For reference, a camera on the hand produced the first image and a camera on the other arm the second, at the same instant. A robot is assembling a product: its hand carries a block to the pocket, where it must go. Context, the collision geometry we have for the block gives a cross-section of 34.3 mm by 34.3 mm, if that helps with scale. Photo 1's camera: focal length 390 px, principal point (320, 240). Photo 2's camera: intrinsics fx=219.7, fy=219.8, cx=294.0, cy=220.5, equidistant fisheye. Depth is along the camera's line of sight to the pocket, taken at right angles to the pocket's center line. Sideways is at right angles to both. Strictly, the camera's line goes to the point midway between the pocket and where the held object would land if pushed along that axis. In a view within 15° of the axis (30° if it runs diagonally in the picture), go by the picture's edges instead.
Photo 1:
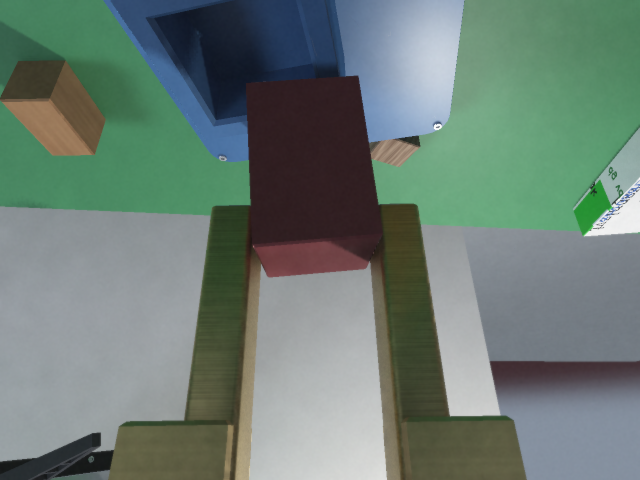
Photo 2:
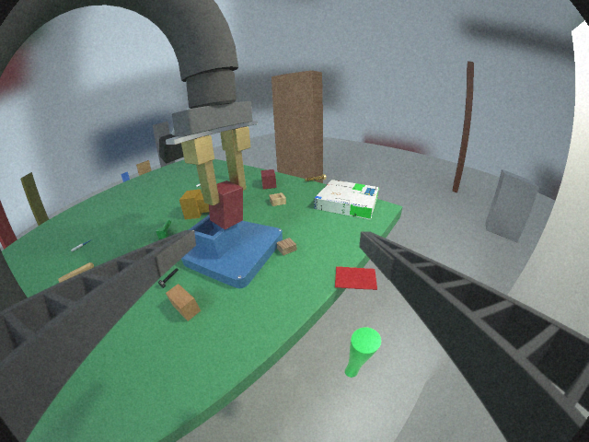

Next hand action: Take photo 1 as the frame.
Tilt the block's back end 6 degrees to the left and 7 degrees nearer to the camera, pivoting on its tip. Twist it 12 degrees anticlockwise, as seen from its back end. Shift the block 19.1 mm to the left and 13.1 mm nearer to the camera. Then guide it straight in.

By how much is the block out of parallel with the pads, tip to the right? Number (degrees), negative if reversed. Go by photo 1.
-5
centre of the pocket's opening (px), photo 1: (247, 68)
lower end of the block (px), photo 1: (303, 113)
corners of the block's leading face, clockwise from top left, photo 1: (248, 82), (355, 75), (347, 137), (262, 143)
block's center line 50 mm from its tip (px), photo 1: (316, 250)
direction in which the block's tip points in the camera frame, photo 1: [-0.09, -0.94, 0.33]
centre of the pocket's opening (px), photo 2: (211, 225)
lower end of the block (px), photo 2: (226, 220)
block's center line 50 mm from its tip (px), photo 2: (225, 188)
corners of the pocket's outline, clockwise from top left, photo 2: (193, 229), (210, 216), (230, 220), (212, 235)
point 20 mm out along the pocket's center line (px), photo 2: (208, 213)
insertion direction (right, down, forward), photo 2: [0.04, 0.86, 0.51]
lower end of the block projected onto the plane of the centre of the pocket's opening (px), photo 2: (226, 222)
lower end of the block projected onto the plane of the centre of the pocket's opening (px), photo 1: (303, 105)

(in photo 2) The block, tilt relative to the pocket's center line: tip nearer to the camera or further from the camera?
further
